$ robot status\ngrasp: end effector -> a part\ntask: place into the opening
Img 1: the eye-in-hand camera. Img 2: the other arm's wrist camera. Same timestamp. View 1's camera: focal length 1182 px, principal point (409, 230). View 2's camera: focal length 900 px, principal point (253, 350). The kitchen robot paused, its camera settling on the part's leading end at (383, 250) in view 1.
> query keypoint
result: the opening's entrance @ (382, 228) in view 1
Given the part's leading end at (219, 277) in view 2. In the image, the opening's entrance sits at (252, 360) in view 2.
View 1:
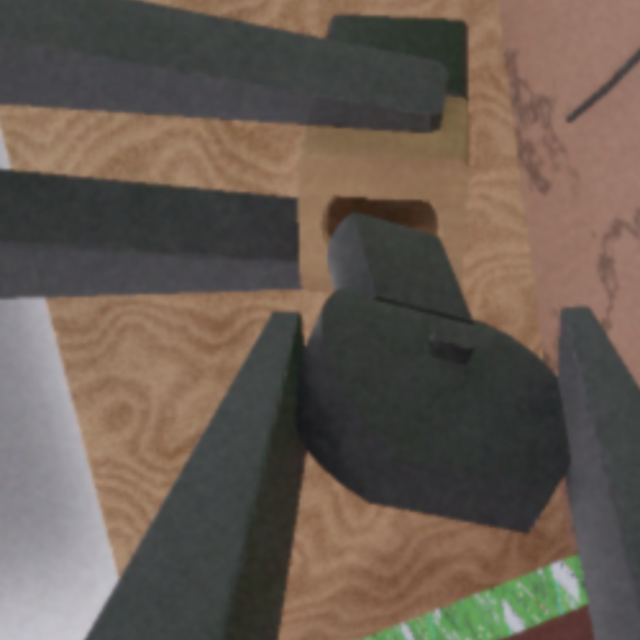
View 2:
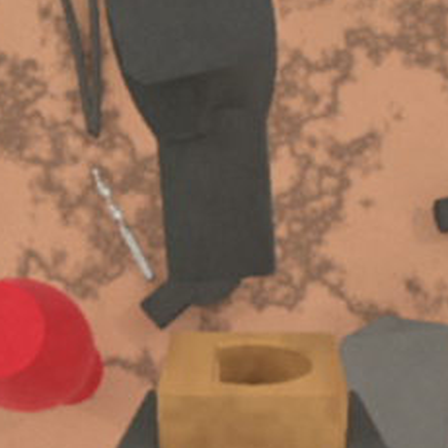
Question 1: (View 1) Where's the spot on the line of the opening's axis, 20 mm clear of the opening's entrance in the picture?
(373, 312)
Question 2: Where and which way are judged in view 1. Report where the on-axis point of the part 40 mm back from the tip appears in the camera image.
(443, 437)
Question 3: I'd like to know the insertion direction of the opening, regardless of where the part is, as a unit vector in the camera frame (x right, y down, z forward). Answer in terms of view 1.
[0.04, -0.56, 0.83]
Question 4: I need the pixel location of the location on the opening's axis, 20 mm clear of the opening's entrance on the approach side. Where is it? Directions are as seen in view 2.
(253, 219)
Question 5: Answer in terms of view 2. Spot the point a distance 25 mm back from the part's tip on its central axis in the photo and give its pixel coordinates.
(205, 89)
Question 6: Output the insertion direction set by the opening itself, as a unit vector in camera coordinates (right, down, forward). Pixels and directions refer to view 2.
[0.00, 0.94, 0.35]
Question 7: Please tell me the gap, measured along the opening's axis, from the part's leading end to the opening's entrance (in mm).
11.8 mm
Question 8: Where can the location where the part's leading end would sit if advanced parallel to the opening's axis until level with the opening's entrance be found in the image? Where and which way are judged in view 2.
(220, 358)
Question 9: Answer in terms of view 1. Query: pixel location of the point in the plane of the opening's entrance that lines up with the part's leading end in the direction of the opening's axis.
(388, 203)
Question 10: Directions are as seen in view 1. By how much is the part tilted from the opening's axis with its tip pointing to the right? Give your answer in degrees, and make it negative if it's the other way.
-12
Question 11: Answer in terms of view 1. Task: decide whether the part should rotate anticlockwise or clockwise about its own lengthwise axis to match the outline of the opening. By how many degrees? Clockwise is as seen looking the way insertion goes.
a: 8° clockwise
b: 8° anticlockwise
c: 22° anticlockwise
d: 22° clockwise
c
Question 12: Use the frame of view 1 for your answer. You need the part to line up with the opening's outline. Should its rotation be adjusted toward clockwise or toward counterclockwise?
It should be adjusted toward counterclockwise.
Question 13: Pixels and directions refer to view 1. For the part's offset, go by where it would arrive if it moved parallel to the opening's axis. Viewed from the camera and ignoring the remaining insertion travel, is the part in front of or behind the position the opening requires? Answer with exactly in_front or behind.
in_front
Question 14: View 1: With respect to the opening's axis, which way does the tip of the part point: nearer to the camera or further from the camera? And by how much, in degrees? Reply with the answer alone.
further, 5°
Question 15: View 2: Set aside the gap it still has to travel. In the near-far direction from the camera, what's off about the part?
It's too far from the camera.
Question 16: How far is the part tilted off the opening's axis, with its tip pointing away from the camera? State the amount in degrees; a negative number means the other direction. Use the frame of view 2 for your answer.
-13
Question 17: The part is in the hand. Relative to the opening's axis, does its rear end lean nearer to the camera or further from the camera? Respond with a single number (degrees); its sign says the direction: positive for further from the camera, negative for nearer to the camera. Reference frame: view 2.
13
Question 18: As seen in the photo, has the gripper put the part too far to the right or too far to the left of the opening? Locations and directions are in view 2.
It has put it too far to the left.
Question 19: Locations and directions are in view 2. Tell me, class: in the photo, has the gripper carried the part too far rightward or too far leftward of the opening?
It has carried it too far leftward.
